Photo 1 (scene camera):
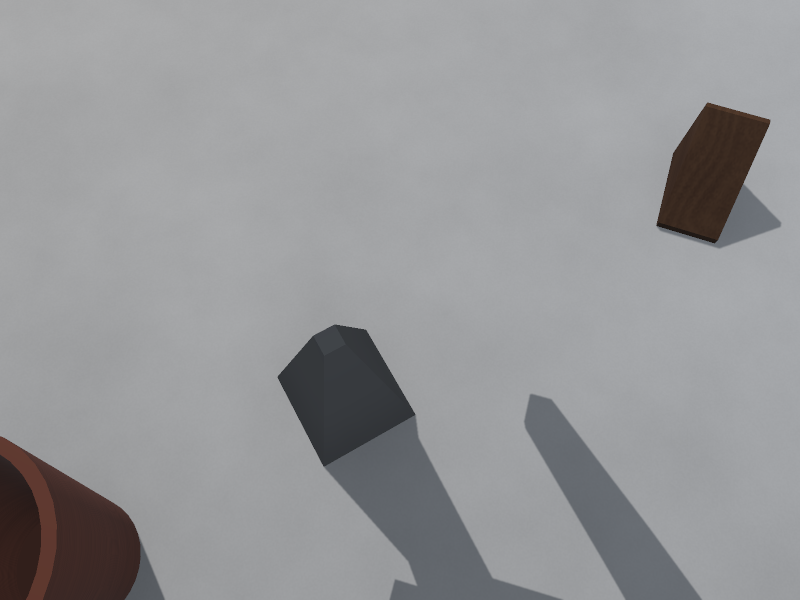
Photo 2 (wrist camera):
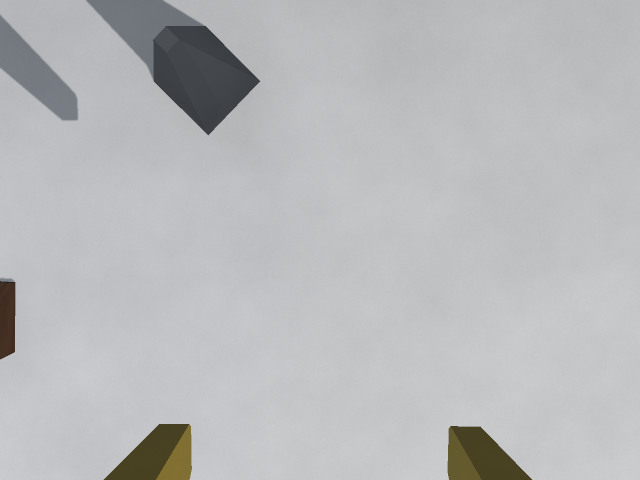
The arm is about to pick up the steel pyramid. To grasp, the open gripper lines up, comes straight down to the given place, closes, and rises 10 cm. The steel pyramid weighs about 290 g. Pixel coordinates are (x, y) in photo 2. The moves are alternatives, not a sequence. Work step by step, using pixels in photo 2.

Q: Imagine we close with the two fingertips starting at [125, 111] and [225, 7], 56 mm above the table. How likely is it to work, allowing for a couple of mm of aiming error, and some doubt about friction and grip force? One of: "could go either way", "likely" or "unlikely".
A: Way in: clear.
The fingers overlap it by 9 mm from their tips.
Width at the pads: 10 mm
Once gripped, the pads press on it about 15° from head-on.
Weight: about 290 g
Center of mass: [197, 71], 2 mm horizontally from the middle of where it's gripped
The pads can hold that.
Answer: likely

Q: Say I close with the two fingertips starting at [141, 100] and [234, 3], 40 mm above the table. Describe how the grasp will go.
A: Way in: clear.
The fingers overlap it by 26 mm from their tips.
Width at the pads: 18 mm
Once gripped, the pads press on it about 15° from head-on.
Weight: about 290 g
Center of mass: [197, 71], 1 mm horizontally from the middle of where it's gripped
The pads can hold that.
Answer: It's held firmly, and lifts cleanly.
